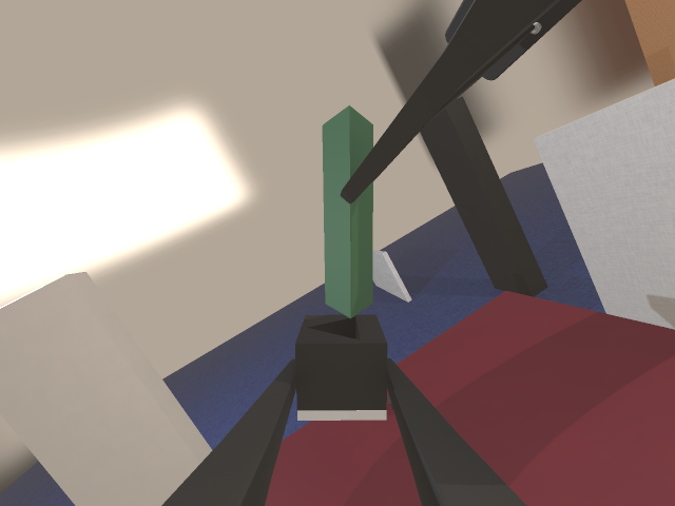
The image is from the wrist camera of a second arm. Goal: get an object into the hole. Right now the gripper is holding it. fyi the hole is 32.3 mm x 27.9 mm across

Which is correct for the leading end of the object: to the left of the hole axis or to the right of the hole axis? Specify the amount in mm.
Right, 4.7 mm
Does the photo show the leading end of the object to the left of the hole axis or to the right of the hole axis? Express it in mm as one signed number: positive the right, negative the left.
4.7
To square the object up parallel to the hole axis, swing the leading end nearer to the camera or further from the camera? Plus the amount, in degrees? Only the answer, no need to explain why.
0°
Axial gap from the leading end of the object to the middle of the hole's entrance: 11.8 mm
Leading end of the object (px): (349, 309)
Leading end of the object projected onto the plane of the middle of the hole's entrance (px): (349, 331)
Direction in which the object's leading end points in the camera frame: [0.01, 0.99, 0.12]
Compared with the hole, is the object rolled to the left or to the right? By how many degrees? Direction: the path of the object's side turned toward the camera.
Left, 30°
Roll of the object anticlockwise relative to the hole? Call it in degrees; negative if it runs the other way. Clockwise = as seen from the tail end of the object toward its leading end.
-30
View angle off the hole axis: 68°
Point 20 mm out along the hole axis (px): (340, 291)
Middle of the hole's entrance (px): (340, 327)
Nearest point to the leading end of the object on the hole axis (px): (340, 306)
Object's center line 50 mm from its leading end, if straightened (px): (348, 213)
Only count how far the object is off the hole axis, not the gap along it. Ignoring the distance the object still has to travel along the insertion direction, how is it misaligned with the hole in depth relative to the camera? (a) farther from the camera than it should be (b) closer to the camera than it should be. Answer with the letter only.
b
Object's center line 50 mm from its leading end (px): (348, 213)
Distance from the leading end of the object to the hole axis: 7.2 mm
